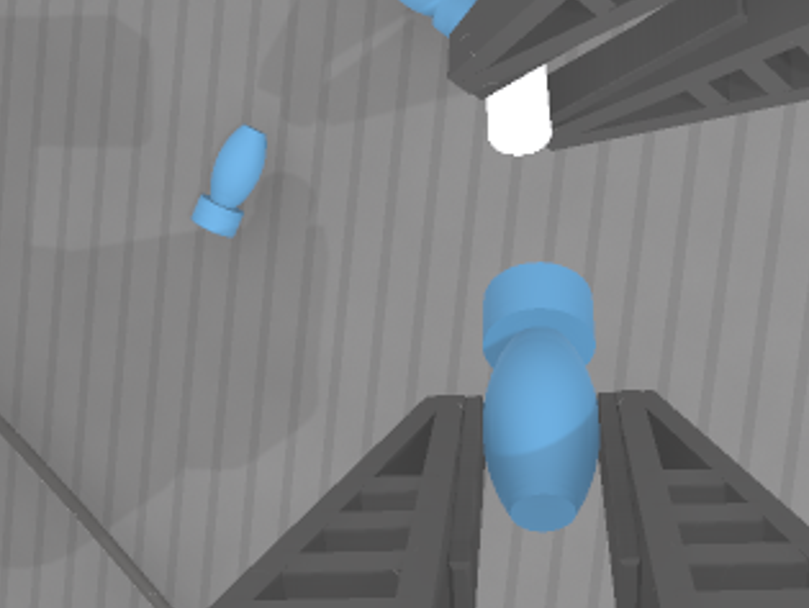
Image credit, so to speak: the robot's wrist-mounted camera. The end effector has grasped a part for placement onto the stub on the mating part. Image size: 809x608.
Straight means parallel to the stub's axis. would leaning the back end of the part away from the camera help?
yes

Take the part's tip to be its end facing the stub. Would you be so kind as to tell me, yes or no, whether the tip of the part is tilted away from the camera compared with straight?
Yes

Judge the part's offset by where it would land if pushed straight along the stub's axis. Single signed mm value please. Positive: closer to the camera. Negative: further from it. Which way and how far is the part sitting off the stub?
1.4

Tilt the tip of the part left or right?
Left

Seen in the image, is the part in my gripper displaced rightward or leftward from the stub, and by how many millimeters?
Rightward, 0.8 mm

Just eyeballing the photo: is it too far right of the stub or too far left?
It's too far right.
